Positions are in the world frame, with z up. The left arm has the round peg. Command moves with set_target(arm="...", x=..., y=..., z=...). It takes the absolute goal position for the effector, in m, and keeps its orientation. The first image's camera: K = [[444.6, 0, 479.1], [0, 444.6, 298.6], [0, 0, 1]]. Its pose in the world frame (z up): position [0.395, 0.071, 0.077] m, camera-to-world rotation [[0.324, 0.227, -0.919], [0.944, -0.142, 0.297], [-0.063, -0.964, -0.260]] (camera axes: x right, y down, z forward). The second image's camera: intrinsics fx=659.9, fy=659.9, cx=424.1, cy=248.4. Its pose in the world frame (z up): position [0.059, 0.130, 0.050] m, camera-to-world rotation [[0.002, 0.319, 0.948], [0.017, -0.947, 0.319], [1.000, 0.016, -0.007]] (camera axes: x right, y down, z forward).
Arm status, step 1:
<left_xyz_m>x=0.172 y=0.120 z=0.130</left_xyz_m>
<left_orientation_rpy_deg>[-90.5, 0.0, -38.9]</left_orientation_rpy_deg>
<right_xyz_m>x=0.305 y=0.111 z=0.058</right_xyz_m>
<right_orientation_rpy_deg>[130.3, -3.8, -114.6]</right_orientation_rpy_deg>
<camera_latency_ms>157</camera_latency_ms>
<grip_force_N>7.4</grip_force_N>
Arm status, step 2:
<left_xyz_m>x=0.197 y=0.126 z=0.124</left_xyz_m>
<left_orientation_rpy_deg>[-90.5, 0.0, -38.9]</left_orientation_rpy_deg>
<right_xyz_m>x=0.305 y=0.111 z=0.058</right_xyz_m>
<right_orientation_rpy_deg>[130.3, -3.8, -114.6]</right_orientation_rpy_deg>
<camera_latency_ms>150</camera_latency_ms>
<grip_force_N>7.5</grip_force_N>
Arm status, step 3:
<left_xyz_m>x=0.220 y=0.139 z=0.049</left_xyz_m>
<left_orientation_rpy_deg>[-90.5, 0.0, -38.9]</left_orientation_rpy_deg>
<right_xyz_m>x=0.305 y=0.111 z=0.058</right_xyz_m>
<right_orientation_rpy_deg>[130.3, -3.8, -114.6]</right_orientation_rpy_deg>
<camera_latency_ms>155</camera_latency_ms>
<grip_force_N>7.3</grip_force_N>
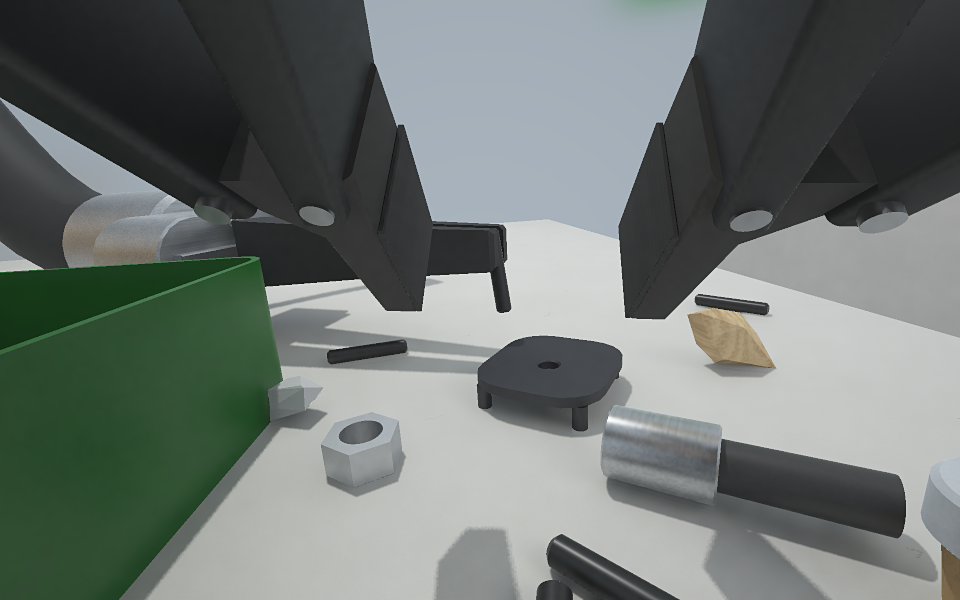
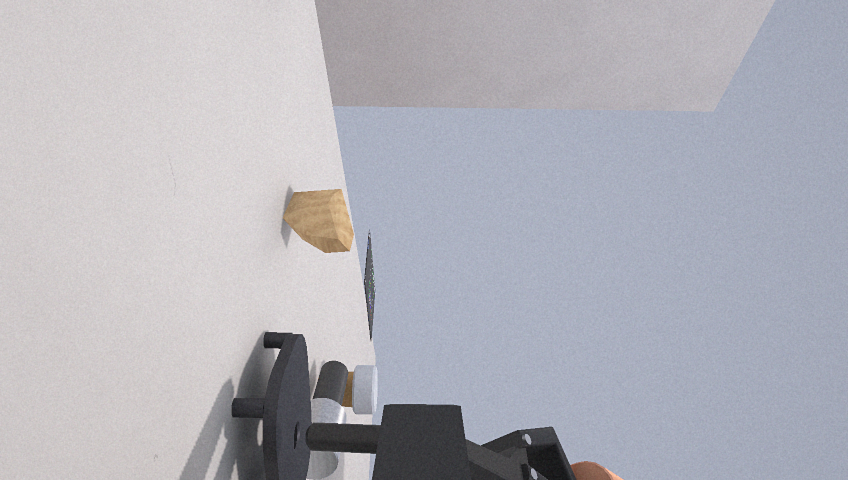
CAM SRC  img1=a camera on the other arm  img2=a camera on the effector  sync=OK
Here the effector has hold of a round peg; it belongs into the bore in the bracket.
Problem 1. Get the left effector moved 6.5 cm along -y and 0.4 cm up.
set_target(arm="left", x=0.220, y=0.074, z=0.053)
